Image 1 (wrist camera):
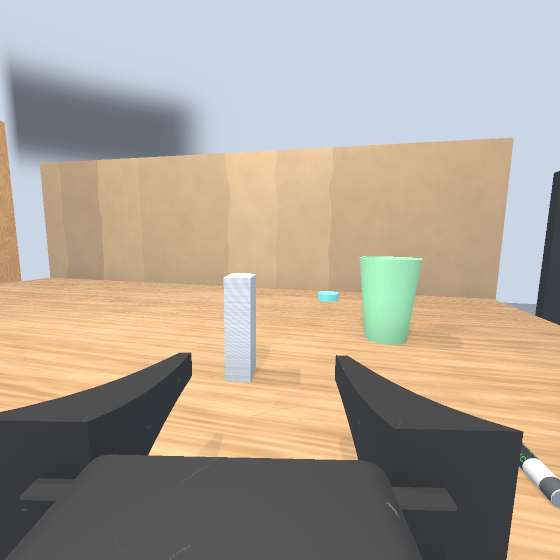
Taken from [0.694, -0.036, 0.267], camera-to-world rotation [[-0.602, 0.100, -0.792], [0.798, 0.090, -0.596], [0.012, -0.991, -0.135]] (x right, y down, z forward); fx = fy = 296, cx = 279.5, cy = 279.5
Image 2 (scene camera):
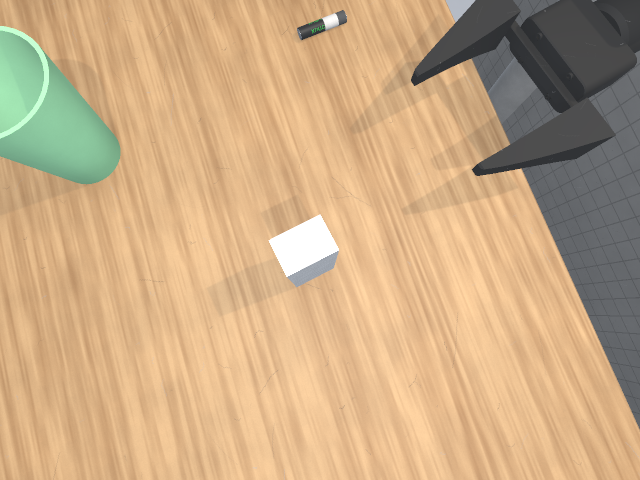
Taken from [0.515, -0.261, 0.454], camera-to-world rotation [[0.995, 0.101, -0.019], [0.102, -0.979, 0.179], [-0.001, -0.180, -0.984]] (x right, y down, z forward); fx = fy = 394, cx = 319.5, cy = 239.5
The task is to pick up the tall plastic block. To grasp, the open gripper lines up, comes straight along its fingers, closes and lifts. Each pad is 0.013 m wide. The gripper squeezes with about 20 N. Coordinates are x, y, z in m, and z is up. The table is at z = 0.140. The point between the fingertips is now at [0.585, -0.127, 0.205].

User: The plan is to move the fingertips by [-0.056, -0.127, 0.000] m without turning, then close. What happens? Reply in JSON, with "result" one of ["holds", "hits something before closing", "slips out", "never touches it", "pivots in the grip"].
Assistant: {"result": "hits something before closing"}

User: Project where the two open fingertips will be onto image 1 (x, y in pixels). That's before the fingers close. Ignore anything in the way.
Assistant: [156, 308] and [235, 309]

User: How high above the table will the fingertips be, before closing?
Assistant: 0.064 m

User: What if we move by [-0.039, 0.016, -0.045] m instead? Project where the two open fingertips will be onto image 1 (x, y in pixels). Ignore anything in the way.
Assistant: [264, 422] and [386, 424]

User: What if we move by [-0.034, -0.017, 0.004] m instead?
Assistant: [220, 332] and [335, 334]
